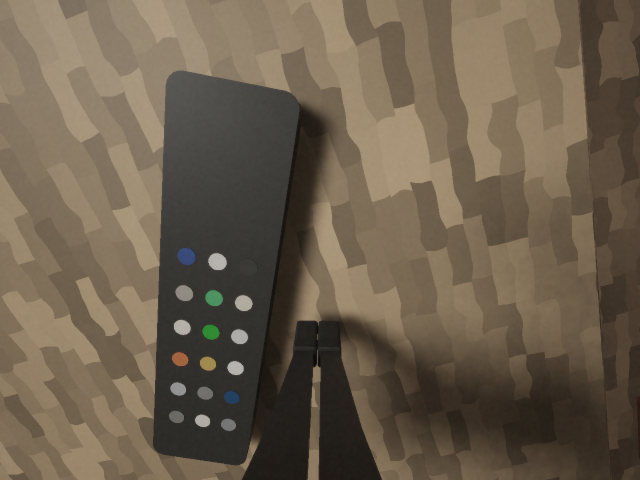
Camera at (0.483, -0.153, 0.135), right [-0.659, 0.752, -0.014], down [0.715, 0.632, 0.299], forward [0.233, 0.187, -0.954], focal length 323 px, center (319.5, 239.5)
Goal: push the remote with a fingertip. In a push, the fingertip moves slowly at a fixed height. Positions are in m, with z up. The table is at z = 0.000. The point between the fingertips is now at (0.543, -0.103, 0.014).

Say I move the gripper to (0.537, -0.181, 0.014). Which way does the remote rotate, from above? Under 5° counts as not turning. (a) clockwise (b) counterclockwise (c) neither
b
